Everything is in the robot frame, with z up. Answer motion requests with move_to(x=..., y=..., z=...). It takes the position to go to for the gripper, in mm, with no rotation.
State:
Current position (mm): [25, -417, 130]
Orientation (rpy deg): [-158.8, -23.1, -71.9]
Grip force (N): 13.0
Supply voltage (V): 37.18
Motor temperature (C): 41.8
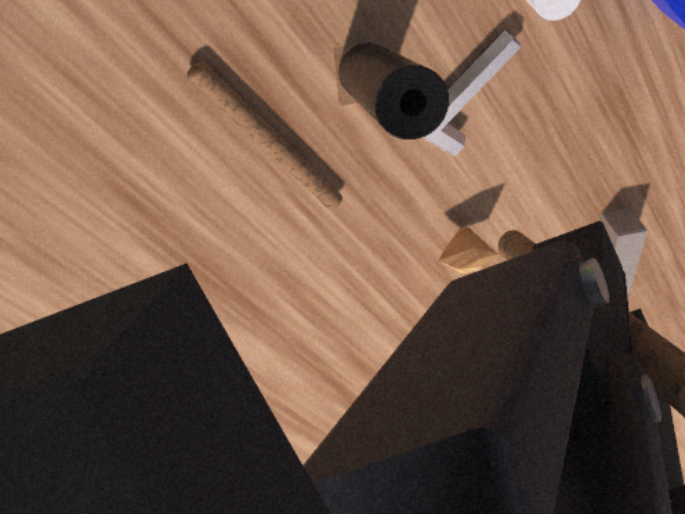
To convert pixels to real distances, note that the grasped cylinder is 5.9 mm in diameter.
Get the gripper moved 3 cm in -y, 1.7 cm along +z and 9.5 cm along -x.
move_to(x=-70, y=-447, z=147)
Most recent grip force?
13.0 N
